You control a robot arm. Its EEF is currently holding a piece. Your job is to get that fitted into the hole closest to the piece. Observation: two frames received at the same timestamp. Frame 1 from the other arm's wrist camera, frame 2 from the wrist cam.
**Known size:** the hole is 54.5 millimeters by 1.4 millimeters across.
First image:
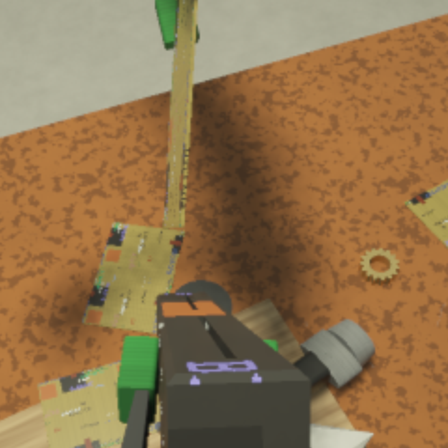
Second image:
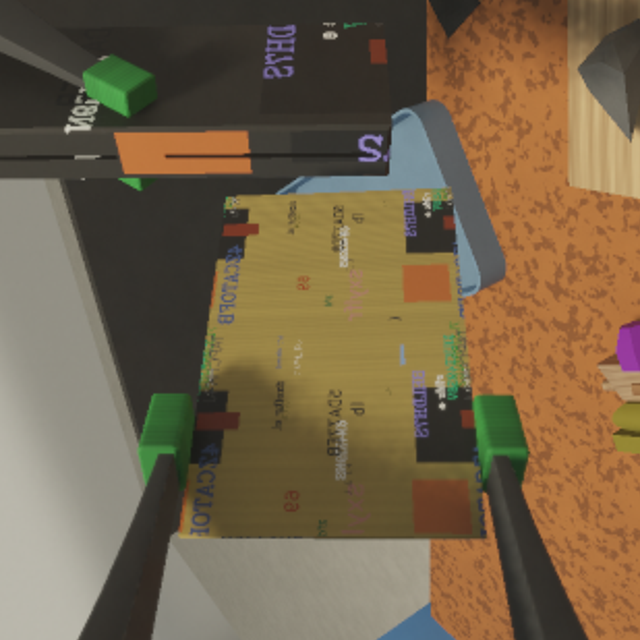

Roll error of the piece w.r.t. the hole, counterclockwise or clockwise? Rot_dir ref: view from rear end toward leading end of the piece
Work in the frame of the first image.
Counterclockwise
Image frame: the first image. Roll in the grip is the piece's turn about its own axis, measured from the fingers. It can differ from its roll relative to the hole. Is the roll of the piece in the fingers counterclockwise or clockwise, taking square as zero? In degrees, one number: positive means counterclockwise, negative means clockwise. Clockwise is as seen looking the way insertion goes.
4
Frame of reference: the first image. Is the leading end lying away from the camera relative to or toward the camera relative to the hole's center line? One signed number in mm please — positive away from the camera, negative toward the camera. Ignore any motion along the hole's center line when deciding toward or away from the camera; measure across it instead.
17.6
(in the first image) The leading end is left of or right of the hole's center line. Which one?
Left
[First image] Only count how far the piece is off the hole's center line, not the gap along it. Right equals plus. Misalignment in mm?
-4.1 mm
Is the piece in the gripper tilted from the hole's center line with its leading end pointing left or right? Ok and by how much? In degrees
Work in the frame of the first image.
Left, 5°
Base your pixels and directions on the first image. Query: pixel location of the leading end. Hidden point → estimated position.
[172, 228]
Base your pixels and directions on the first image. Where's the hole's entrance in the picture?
[189, 300]
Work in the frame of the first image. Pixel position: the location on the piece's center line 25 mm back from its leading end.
[177, 140]
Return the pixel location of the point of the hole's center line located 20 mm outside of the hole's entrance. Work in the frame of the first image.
[187, 224]
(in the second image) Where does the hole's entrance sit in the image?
[268, 155]
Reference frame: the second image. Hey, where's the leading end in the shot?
[337, 193]
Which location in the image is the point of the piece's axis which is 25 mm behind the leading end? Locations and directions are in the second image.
[335, 272]
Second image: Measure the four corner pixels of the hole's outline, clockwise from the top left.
[168, 154], [369, 152], [369, 157], [168, 158]
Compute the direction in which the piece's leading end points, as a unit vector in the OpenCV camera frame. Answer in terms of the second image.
[0.04, -0.82, 0.57]
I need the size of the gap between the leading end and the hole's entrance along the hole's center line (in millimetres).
19.7 mm
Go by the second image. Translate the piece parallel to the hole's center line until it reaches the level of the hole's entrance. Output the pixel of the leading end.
[336, 144]
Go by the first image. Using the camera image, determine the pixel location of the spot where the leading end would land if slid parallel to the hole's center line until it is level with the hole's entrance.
[174, 296]
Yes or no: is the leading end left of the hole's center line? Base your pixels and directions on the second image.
No
